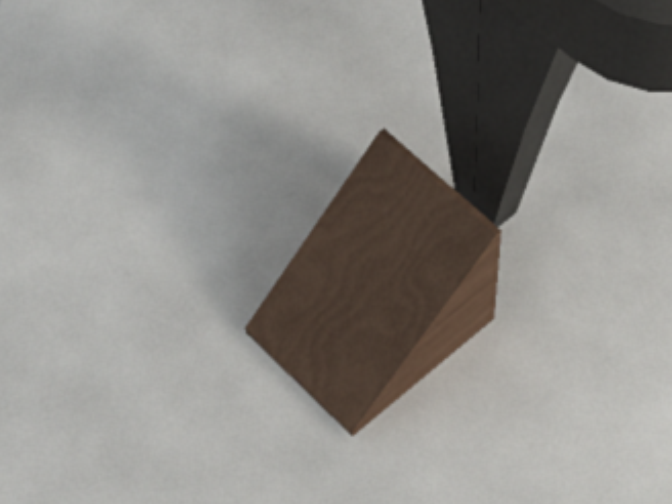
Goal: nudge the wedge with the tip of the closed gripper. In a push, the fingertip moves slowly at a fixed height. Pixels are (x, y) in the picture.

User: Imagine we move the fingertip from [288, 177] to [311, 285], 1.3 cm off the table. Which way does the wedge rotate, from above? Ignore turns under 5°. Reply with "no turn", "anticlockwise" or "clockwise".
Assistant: anticlockwise
